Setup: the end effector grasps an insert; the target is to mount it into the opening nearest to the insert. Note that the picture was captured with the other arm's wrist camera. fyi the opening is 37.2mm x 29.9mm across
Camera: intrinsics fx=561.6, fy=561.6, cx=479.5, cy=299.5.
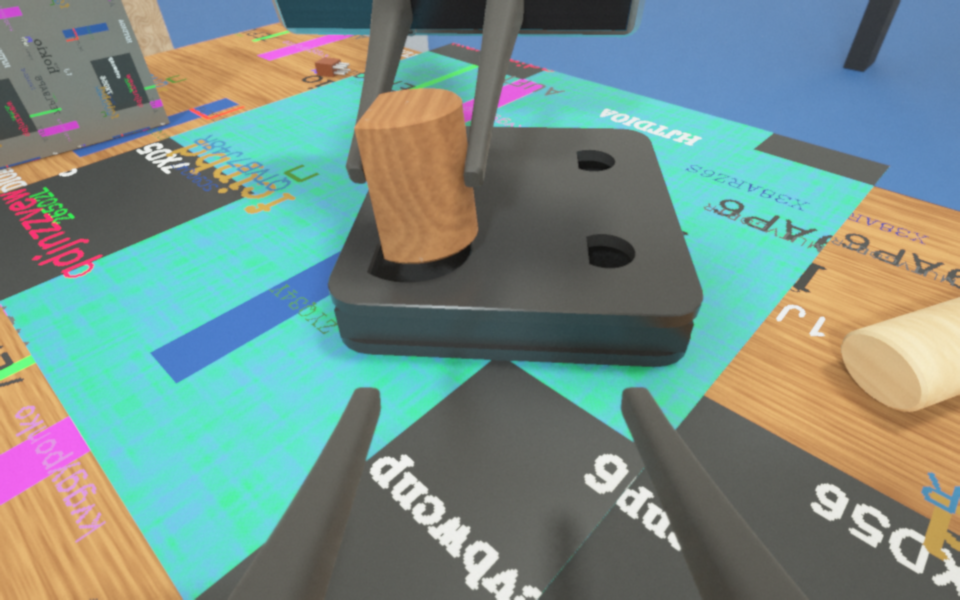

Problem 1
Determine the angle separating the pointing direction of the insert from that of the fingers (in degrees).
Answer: 66.8

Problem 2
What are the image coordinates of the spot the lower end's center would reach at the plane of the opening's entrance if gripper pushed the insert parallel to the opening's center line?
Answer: (425, 249)

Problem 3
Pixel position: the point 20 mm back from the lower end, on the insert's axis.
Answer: (413, 177)

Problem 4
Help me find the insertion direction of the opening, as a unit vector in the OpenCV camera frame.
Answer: [0.02, 0.76, 0.65]

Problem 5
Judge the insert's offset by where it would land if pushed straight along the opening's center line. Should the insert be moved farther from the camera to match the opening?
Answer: Yes

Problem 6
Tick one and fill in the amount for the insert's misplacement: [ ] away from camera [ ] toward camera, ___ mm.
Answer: Toward camera, 3.3 mm

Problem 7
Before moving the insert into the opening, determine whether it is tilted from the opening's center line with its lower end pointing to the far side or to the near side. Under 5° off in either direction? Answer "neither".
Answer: near side

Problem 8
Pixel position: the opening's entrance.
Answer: (414, 244)

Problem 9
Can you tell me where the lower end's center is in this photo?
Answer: (424, 237)

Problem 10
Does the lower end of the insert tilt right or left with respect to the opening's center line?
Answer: right

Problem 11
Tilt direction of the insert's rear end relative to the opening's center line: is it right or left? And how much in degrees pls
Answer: 4.1° left

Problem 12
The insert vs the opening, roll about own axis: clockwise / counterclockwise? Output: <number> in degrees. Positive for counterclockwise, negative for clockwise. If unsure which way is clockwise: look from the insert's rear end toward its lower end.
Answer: 1.5

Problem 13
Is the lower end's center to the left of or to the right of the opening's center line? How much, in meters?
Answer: 0.0035 m right
